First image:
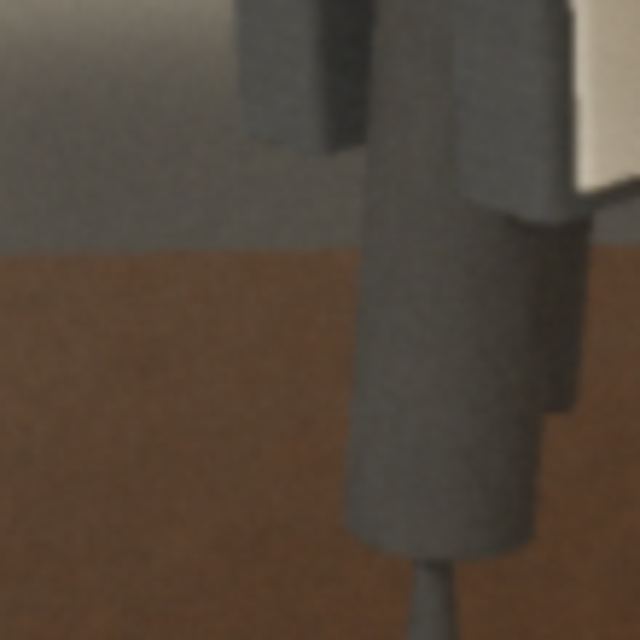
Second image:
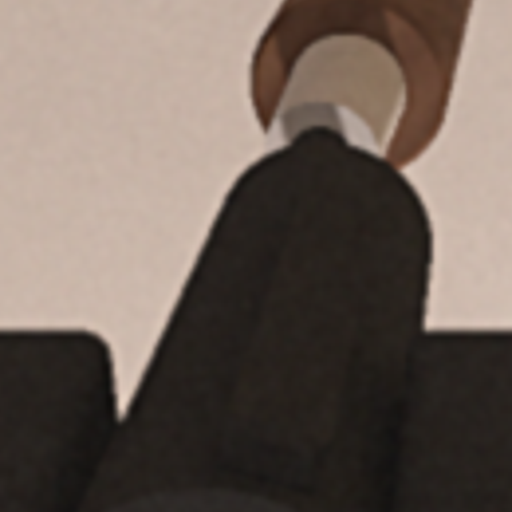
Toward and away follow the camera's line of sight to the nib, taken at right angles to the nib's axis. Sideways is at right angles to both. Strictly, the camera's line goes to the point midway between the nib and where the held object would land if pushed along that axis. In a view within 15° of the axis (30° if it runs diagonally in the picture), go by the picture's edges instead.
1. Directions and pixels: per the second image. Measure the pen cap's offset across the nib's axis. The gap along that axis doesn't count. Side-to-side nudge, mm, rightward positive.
-2 mm
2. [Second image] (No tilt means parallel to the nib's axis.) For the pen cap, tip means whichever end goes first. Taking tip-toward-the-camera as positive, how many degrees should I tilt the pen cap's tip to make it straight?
3.6 degrees
